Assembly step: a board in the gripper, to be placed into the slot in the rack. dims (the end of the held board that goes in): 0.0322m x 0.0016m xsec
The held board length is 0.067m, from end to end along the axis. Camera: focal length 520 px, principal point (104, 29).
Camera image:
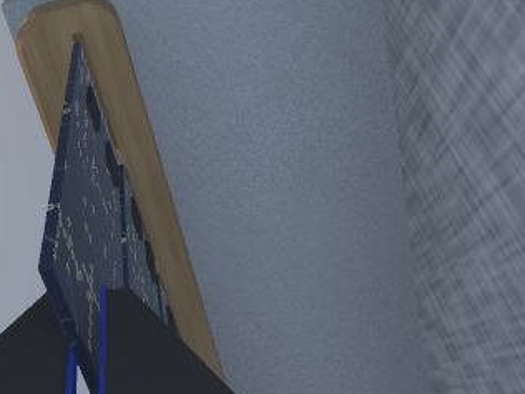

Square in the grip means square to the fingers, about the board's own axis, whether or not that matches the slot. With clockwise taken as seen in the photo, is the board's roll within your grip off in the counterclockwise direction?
Yes
